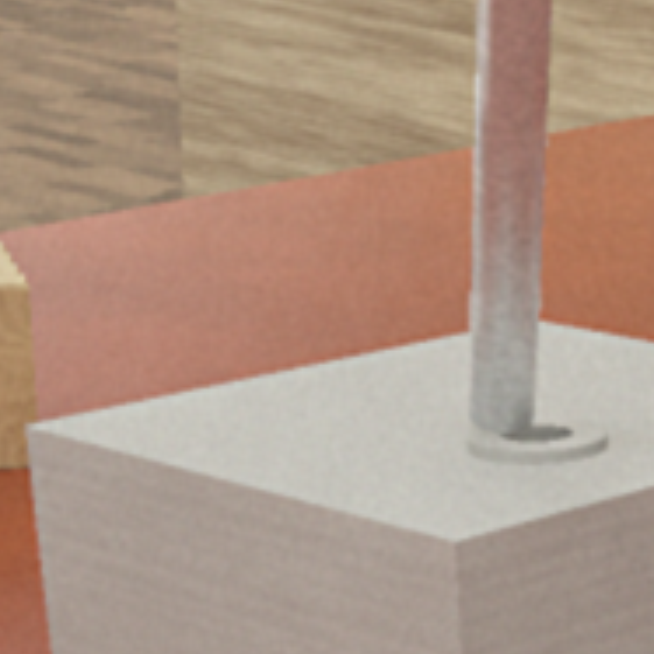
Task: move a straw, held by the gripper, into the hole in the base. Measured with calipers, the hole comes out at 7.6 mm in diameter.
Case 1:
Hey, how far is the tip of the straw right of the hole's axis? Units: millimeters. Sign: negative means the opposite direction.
-3.6

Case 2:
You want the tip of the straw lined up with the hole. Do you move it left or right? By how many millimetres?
Right, 3.6 mm
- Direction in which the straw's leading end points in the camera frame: [-0.10, 0.76, 0.64]
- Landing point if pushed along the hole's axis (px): [502, 431]

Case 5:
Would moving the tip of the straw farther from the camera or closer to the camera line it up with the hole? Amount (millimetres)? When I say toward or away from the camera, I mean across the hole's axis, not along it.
Closer, 1.4 mm
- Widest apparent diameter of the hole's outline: 73 px
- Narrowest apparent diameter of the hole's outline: 17 px
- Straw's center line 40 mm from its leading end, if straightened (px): [482, 15]
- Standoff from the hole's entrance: 1.7 mm
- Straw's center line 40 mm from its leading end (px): [513, 54]
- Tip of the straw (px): [501, 415]
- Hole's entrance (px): [537, 433]

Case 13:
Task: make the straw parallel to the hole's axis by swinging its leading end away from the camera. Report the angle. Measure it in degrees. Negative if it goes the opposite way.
-19
